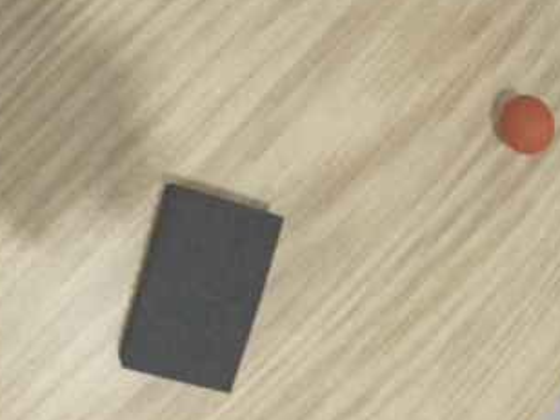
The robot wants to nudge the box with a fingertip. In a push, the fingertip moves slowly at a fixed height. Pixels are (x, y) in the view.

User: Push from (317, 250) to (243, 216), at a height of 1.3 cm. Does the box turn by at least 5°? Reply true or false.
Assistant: true
